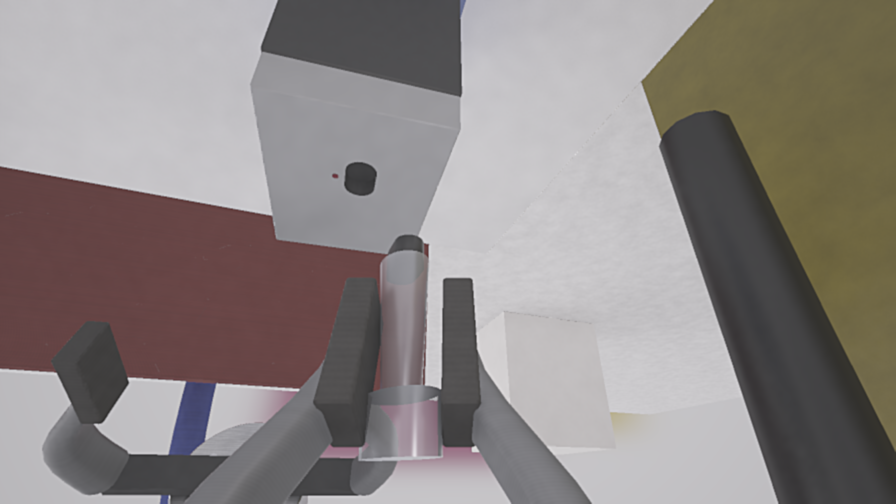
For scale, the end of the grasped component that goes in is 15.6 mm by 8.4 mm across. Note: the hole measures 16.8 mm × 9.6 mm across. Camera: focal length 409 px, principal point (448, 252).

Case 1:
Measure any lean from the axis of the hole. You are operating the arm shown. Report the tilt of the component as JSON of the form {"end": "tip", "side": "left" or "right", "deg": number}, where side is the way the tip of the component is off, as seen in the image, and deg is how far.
{"end": "tip", "side": "left", "deg": 2}

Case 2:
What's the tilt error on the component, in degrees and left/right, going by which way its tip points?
2° left

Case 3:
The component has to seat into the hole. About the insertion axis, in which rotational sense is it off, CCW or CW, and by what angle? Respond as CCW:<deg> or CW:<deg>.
CW:8

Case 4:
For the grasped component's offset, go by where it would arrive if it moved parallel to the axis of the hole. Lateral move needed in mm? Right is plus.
-15.5 mm

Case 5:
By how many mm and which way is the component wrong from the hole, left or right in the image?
15.5 mm right

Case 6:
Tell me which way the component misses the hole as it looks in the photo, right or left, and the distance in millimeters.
Right, 15.5 millimeters

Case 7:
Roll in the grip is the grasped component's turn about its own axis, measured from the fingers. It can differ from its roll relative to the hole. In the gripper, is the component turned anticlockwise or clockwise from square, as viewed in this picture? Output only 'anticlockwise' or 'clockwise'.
clockwise

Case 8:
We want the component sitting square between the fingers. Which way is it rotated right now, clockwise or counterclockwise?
Right now it's rotated clockwise, by 23°.
